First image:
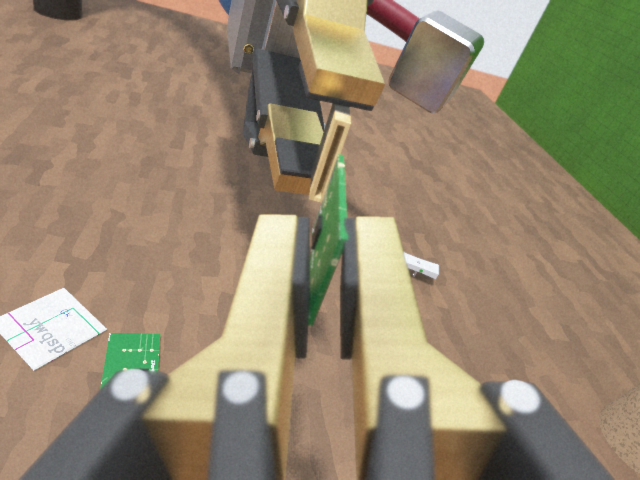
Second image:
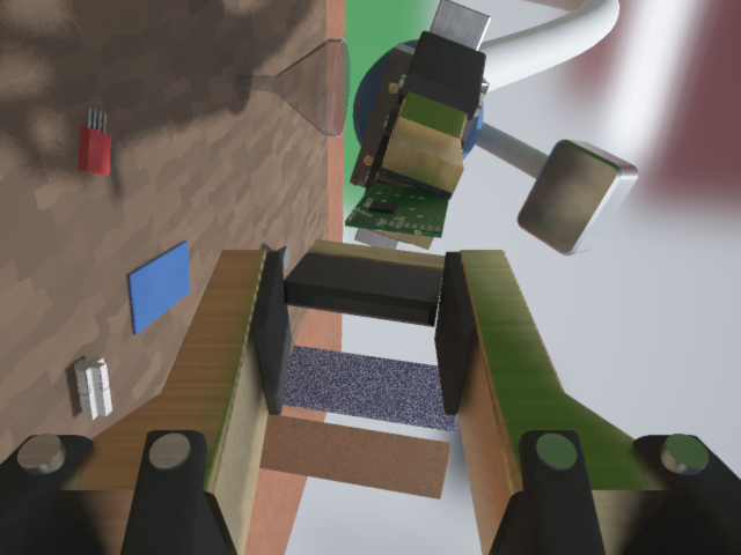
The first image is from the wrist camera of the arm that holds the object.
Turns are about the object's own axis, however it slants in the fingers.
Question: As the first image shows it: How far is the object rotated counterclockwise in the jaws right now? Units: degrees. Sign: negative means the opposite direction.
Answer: -16

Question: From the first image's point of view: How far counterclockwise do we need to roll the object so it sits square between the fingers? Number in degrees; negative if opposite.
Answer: 16

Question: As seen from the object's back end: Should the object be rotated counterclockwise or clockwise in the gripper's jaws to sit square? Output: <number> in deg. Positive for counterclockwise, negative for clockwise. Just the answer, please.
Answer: 16
